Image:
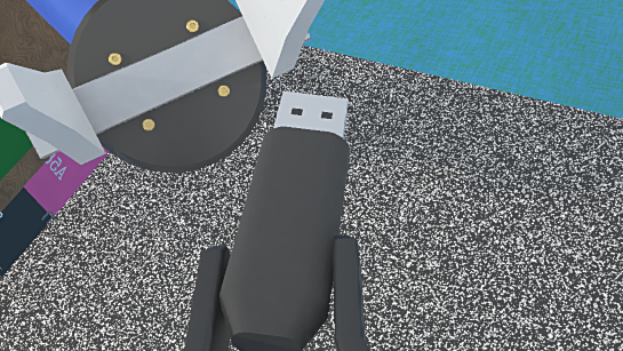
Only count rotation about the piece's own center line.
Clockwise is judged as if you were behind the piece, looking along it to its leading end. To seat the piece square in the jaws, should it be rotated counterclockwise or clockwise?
counterclockwise
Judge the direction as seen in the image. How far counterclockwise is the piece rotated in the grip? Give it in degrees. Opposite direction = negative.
-10
